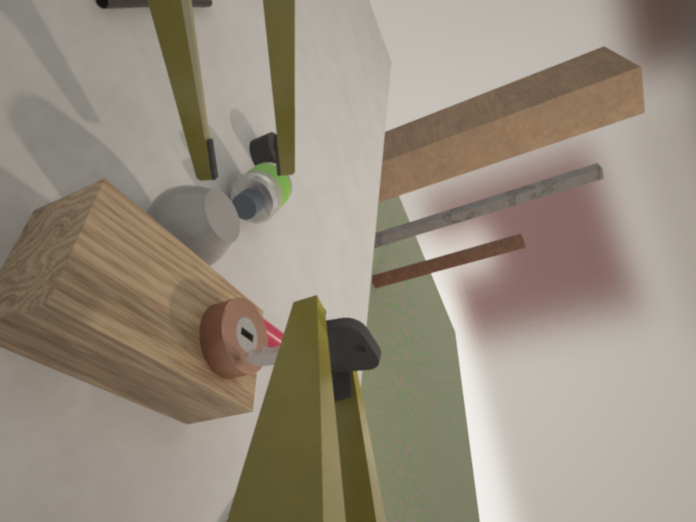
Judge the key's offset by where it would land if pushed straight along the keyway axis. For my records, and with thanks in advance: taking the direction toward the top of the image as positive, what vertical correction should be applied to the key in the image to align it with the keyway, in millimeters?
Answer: +8.3 mm
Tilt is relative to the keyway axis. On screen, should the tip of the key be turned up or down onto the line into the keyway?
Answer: down
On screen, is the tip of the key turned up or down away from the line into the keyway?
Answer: up
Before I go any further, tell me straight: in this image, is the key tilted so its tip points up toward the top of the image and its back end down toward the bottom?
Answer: Yes
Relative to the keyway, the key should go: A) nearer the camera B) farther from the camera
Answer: B
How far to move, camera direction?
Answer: 5.7 mm away from the camera.
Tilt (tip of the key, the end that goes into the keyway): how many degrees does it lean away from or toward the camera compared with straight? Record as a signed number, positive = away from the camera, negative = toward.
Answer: 9.8°
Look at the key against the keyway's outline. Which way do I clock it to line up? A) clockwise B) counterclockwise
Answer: B
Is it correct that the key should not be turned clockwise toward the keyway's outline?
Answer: Yes
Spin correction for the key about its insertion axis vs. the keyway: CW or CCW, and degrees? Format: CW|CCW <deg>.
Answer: CCW 16.8
